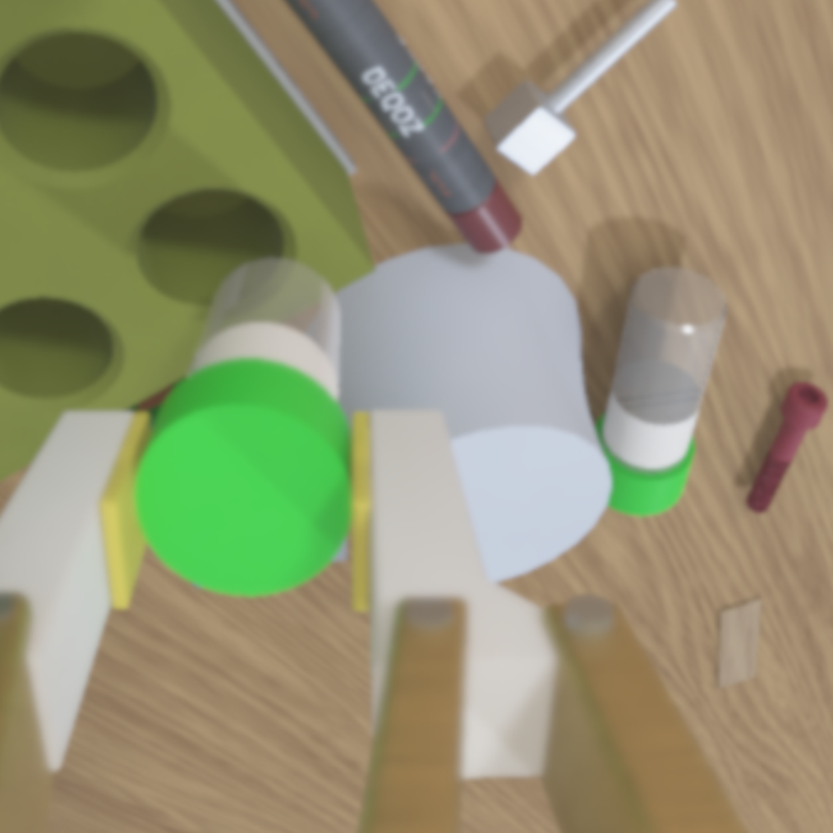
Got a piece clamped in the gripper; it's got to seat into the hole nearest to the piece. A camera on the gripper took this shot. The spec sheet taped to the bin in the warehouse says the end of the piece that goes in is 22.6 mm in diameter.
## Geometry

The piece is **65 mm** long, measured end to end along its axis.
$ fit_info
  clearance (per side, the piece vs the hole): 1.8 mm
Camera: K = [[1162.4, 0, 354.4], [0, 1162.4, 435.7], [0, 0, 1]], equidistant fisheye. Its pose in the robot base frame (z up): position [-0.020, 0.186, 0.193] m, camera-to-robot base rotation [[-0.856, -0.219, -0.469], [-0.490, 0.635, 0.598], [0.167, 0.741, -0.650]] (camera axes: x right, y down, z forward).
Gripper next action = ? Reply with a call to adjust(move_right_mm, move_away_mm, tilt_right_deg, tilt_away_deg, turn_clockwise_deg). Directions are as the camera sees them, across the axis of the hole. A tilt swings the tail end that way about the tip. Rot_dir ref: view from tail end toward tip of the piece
adjust(-9.5, -7.9, 8, 23, 0)

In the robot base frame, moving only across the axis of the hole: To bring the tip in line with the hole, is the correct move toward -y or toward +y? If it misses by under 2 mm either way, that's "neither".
neither

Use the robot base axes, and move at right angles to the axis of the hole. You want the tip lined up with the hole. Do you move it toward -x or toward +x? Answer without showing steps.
+x

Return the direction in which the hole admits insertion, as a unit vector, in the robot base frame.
[0.00, 0.00, -1.00]

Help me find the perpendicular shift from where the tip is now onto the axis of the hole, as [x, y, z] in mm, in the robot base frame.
[12.3, -1.6, 0.0]

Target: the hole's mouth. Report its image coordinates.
[211, 257]

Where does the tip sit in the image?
[275, 318]

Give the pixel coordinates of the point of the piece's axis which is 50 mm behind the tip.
[252, 448]

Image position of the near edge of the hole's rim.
[201, 197]

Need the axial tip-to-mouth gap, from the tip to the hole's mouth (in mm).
9.6 mm

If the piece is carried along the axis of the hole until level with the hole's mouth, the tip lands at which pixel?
[269, 282]

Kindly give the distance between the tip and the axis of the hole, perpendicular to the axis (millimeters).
12.4 mm
